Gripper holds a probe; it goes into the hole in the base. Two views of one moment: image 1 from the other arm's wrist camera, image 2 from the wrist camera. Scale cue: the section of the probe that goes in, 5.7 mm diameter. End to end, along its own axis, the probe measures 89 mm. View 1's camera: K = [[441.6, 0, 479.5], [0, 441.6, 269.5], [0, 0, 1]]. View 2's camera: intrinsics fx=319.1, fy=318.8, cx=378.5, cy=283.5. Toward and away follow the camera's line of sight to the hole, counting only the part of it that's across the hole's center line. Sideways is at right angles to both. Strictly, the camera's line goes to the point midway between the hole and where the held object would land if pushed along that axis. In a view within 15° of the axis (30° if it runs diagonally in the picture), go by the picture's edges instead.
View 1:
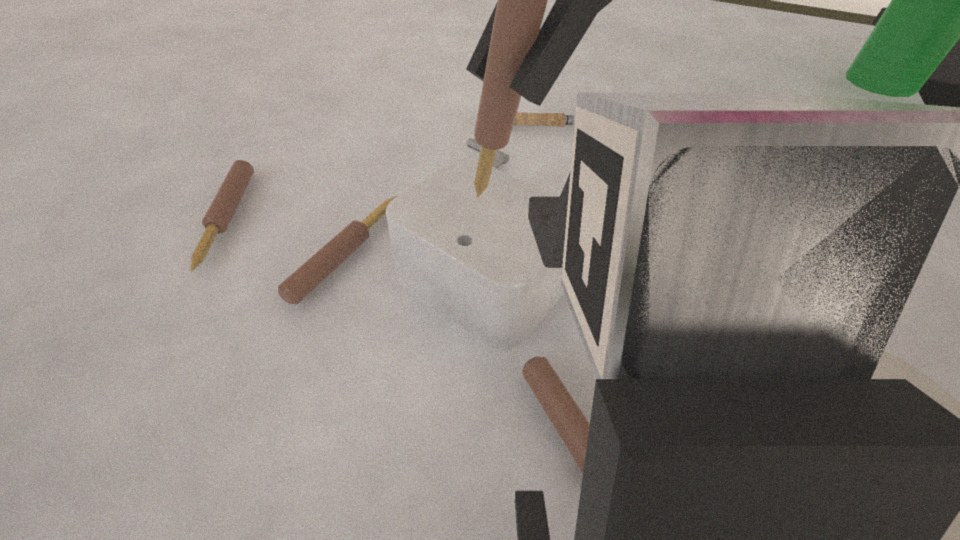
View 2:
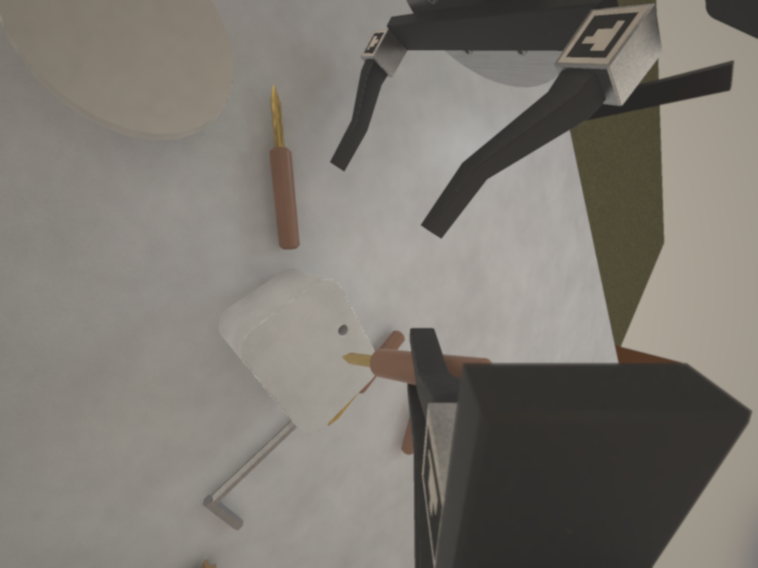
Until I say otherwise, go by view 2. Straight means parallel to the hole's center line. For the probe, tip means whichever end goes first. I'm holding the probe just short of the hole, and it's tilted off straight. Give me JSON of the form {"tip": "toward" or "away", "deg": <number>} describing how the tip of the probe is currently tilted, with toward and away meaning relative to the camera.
{"tip": "away", "deg": 10}
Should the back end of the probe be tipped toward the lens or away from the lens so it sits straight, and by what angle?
Away from the lens, 10°
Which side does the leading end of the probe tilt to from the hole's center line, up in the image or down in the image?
Down
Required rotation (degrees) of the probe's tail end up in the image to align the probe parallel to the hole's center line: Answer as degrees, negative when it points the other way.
-12
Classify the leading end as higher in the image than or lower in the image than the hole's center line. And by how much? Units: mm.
Lower, 12.5 mm
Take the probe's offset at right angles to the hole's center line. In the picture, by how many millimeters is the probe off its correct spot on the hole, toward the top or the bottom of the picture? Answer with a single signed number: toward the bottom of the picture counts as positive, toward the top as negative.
+12.5 mm
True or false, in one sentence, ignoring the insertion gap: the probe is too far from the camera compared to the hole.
False, it is not too far from the camera.
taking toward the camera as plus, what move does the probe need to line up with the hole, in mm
-2.1 mm
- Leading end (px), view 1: (478, 196)
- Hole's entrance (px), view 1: (464, 239)
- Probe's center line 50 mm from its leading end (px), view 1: (500, 98)
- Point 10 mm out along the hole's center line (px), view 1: (465, 221)
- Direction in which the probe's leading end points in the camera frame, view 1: [-0.14, 0.47, 0.87]
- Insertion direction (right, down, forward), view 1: [-0.03, 0.67, 0.74]
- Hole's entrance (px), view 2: (343, 330)
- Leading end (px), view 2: (342, 356)
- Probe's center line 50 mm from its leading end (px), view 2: (405, 366)
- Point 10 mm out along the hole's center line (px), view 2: (353, 335)
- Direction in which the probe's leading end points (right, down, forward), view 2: [-0.59, 0.11, 0.80]
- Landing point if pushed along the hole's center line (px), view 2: (329, 348)
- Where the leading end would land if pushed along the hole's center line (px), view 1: (477, 221)
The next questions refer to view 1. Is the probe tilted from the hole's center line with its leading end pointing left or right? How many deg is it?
Left, 7 deg
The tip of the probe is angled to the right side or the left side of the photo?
It is angled to the left side.
